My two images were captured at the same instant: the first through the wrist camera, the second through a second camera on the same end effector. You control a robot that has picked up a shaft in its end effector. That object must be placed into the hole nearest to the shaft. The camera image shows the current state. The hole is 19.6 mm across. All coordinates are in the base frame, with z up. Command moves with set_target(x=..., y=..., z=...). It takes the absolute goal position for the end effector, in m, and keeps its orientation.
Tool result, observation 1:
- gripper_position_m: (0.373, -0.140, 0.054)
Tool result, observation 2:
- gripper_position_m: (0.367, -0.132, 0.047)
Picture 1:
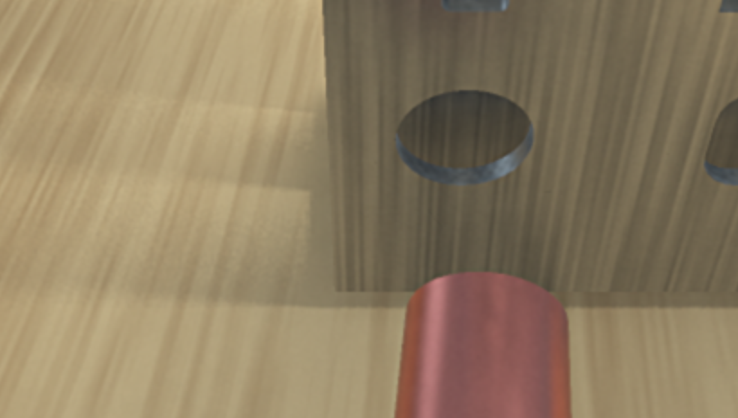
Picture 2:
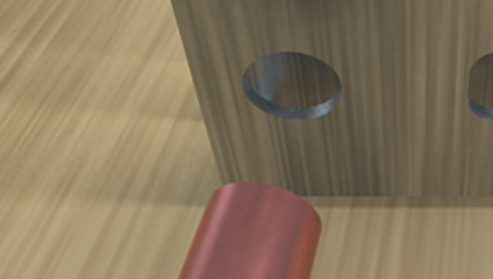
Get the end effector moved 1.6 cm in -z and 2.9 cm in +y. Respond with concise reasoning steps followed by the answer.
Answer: Now at (0.367, -0.132, 0.047)
Move by (0.000, 0.029, -0.016)
x: 0.367 + 0.000 = 0.367
y: -0.132 + 0.029 = -0.103
z: 0.047 - 0.016 = 0.031
Answer: set_target(x=0.367, y=-0.103, z=0.031)

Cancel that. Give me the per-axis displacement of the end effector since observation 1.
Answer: (-0.006, 0.008, -0.007)
